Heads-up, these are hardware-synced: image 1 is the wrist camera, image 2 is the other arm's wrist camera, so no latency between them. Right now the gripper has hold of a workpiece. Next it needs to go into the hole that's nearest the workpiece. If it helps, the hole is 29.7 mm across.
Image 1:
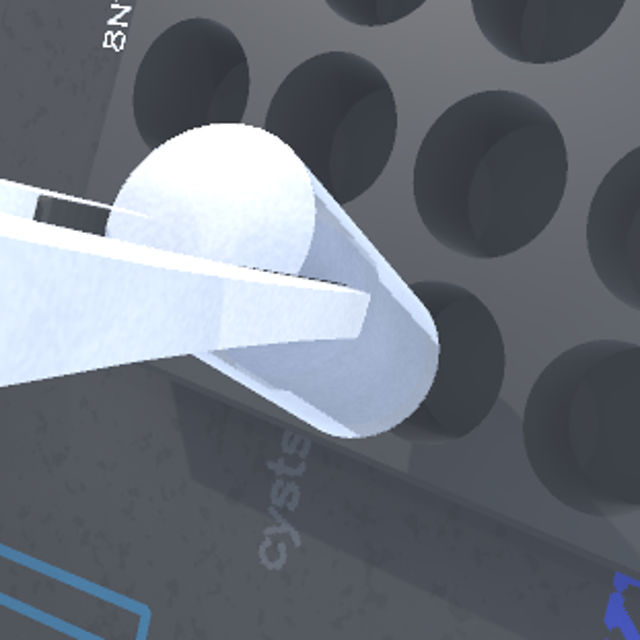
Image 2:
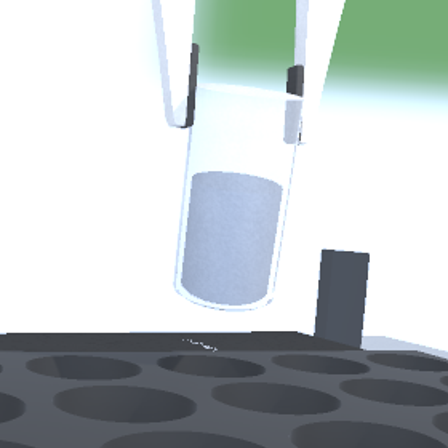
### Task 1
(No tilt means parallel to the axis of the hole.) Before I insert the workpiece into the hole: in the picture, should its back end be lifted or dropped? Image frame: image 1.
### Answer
Dropped
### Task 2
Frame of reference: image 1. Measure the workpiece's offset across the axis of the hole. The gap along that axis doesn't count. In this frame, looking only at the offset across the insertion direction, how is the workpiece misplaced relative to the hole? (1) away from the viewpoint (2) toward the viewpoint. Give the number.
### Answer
1
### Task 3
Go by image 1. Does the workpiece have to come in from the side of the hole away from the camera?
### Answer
Yes
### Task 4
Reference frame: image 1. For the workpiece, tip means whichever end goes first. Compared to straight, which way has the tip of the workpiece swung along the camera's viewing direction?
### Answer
Away from the camera
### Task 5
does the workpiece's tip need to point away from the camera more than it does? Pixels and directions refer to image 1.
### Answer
no
